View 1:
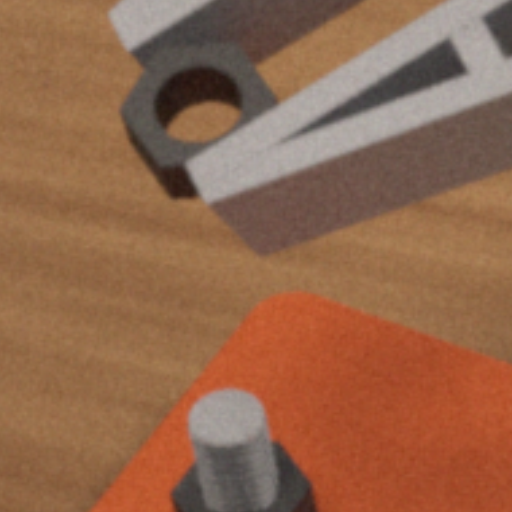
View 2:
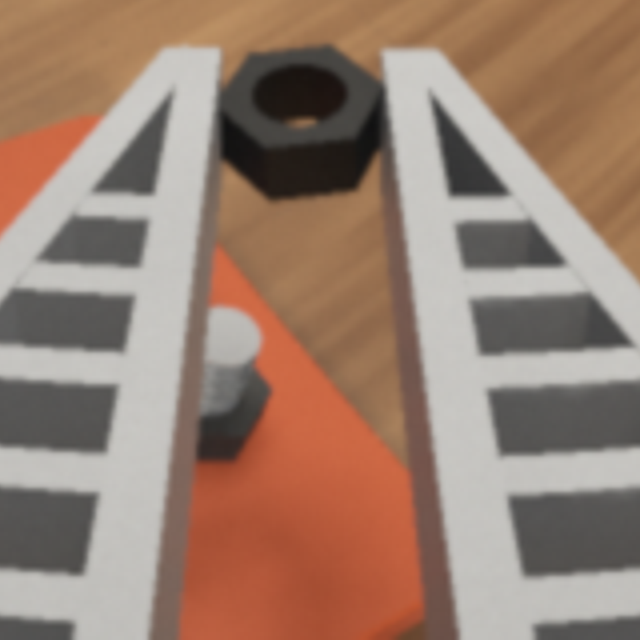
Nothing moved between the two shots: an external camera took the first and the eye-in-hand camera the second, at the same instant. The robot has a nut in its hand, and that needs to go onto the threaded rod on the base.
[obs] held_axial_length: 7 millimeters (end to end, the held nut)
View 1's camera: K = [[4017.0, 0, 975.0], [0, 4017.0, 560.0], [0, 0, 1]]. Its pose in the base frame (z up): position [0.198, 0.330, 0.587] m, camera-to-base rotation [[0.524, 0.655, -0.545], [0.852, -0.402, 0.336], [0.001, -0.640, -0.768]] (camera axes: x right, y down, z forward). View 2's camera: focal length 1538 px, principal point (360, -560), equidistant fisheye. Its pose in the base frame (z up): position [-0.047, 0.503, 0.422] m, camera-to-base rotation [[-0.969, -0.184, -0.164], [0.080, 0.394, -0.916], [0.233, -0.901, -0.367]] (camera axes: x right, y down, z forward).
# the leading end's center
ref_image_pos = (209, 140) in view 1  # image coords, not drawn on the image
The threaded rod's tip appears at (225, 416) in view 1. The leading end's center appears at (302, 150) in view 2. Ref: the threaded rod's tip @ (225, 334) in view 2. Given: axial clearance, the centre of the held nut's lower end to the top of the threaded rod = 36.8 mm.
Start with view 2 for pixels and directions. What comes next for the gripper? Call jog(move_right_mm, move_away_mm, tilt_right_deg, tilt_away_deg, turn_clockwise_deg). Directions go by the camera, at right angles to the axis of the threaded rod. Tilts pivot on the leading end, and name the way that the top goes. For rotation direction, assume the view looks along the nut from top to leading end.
jog(-1.3, 3.9, 15, -3, 0)
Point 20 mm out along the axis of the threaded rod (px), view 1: (196, 279)
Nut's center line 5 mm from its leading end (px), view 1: (201, 113)
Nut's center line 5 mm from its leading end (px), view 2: (300, 109)
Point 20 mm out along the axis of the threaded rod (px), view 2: (262, 225)
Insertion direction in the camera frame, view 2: [-0.23, 0.90, 0.37]
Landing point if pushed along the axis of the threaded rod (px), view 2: (228, 365)
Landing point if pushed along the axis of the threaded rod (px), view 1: (261, 399)
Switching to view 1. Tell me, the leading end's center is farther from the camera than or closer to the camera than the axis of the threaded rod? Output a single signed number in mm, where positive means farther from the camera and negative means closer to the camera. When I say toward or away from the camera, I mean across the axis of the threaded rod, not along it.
+1
